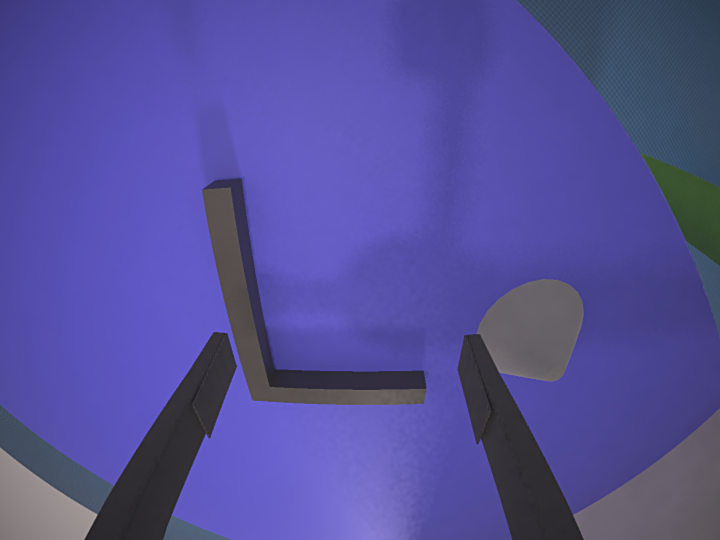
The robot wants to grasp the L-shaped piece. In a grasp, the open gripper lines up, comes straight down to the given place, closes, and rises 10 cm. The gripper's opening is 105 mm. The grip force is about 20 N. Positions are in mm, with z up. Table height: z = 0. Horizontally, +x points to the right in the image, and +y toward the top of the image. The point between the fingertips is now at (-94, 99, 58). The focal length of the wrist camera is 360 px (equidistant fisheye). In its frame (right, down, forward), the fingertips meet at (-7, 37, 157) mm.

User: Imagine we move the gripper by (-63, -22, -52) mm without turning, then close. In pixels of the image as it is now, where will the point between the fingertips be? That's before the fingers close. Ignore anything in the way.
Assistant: (248, 320)

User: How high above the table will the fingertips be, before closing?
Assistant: 6 mm

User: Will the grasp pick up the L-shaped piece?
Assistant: Yes.

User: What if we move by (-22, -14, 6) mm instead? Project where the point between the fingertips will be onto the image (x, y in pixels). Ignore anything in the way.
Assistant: (296, 382)

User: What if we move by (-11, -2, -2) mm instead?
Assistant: (319, 354)

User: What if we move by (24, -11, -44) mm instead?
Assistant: (392, 316)

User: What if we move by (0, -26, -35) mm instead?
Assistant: (348, 346)

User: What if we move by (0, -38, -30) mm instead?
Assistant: (348, 368)

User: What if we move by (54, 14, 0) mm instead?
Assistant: (468, 329)

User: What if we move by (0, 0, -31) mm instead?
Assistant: (347, 313)
